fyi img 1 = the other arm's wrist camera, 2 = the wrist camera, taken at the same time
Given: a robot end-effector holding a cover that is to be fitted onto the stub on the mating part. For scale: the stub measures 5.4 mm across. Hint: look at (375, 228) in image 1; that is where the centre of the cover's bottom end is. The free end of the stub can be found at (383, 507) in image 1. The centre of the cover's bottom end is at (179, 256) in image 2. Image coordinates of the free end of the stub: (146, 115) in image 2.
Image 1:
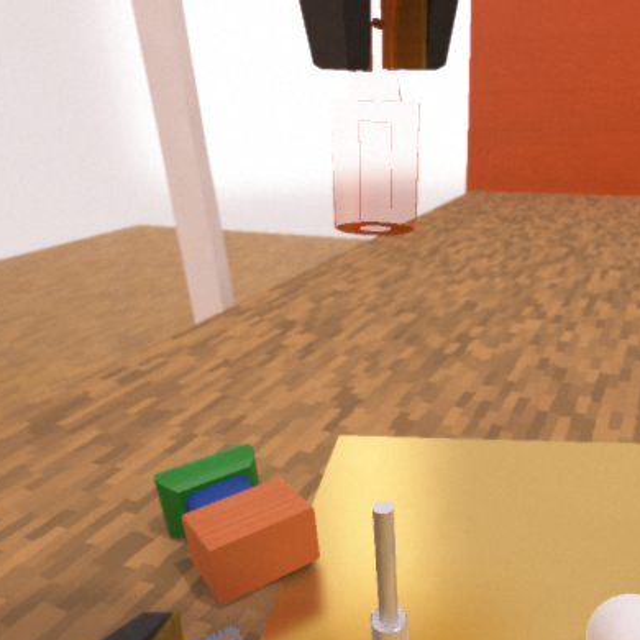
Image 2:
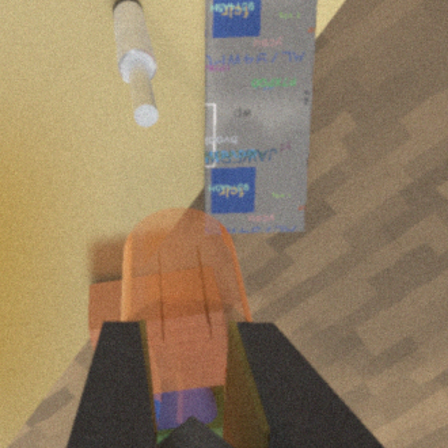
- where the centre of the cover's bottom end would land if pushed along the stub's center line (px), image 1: (388, 515)
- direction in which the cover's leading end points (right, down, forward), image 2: [0.09, -0.33, 0.94]
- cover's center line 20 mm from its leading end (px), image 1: (375, 107)
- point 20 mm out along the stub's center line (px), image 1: (379, 437)

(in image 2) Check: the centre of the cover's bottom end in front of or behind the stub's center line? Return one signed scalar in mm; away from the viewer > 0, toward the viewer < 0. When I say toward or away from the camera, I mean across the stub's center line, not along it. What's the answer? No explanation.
-3.7

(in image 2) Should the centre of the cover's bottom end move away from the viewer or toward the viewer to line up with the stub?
away
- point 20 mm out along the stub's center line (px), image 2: (152, 150)
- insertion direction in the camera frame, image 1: [0.02, 0.87, 0.50]
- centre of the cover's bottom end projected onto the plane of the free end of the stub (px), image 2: (148, 99)

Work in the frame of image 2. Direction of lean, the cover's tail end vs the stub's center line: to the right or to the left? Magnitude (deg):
3° left

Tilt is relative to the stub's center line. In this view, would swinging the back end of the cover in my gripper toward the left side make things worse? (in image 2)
Yes
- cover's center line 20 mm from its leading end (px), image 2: (188, 346)

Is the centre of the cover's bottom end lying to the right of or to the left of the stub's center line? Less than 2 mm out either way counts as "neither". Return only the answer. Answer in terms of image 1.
neither

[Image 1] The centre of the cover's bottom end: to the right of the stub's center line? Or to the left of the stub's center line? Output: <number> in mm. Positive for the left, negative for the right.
-1.3
